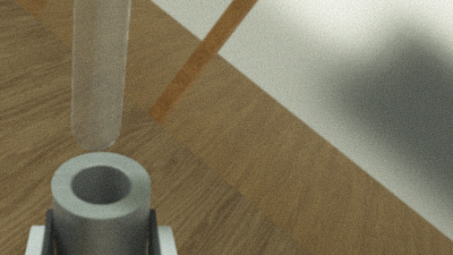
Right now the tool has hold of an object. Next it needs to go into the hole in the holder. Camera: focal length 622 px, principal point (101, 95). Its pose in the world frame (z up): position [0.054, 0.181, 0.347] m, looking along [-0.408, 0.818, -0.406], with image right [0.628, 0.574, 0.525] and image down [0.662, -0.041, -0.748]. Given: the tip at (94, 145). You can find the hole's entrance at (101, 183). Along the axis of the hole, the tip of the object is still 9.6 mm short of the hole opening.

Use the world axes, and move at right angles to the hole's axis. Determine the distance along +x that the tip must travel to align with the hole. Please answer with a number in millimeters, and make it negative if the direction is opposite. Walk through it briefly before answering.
Move right ≈ 1.1 mm, along [0.62, 0.58, 0.53]
Move farther from the camera ≈ 1.1 mm, along [-0.71, 0.70, 0.07]
x: 1.1 × 0.62 + 1.1 × -0.71 = -0.1 mm
=> -0.1

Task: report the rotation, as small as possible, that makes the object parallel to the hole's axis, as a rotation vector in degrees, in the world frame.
[2, -2, 0]

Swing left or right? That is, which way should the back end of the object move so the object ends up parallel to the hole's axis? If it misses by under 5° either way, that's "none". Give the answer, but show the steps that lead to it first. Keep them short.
Tip at (94, 145)
20 mm back along its center line: (100, 43)
If it were straight, that would be at (94, 42)
The difference has a component of 6.1 px right
At about 6.47 px/mm, that's 6.1 / 6.47 = 0.9 mm
Its back end leans asin(0.9 / 20) = 3° that way, so its tip points left
=> none

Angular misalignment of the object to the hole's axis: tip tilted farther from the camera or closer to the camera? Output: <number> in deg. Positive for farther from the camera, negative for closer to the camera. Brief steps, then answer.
If it were straight, the object would be seen about 52° from end-on
It's seen about 52° from end-on
Its back end leans 52 - 52 = 0°
=> 0

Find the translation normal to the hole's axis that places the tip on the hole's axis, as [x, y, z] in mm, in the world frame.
[-0.1, 1.4, 0.6]

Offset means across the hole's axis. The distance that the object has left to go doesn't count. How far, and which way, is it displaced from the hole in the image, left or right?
1.1 mm left

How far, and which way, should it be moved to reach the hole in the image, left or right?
1.1 mm right

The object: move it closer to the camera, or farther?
Farther
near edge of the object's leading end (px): (94, 152)
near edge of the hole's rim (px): (101, 203)
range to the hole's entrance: 11.5 cm
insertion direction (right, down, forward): [0.00, 0.84, 0.55]
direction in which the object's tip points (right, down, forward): [-0.05, 0.83, 0.55]
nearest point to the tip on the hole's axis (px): (101, 141)
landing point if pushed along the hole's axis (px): (95, 187)
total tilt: 3°
